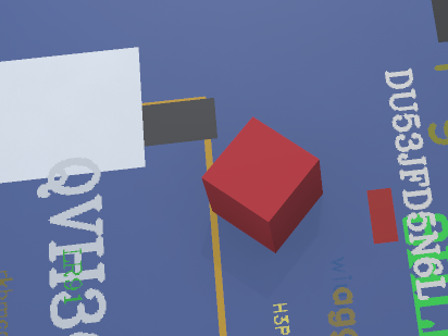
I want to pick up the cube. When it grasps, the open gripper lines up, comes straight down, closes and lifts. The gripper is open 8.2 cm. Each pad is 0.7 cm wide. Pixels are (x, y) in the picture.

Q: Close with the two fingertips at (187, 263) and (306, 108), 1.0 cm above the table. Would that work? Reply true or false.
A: true
